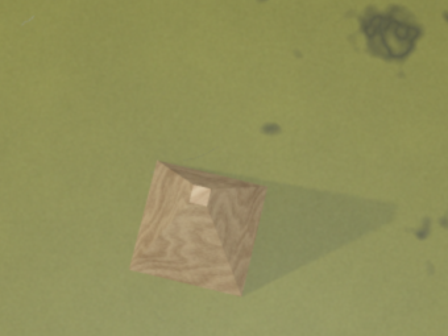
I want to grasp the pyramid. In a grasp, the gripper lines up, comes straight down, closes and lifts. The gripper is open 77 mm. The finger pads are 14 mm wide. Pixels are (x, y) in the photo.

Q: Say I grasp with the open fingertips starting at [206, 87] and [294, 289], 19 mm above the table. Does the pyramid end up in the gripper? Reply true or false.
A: false
